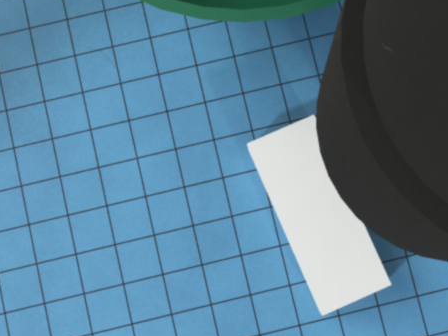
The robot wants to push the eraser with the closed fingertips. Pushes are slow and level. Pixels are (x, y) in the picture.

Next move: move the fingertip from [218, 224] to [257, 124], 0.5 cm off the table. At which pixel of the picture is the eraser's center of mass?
[316, 214]

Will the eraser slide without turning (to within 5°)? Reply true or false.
false
